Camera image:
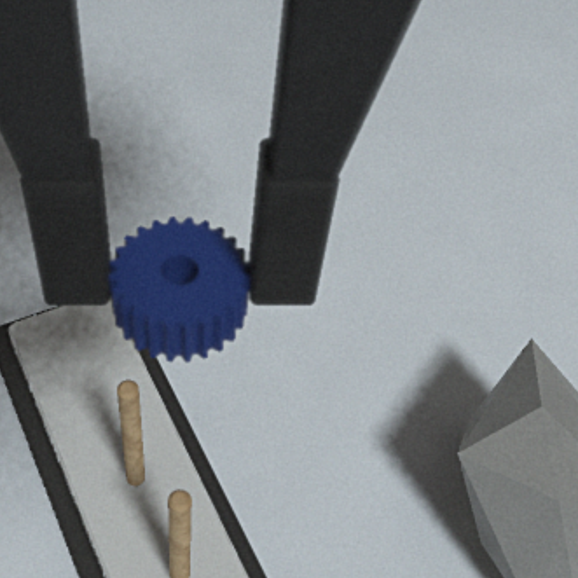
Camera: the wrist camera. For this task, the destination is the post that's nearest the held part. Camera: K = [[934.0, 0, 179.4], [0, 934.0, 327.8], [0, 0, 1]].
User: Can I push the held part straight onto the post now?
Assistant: Yes. It's lined up and straight, so guide it straight on.
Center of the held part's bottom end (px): (179, 305)
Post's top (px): (179, 498)
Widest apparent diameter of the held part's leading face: 121 px
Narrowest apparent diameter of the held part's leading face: 97 px
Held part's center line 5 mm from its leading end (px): (179, 286)
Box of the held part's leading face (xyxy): [119, 258, 240, 356]
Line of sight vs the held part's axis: 36°
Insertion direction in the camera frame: [0.00, 0.57, 0.82]
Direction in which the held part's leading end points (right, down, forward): [0.00, 0.57, 0.82]
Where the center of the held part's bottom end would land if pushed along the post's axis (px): (179, 498)
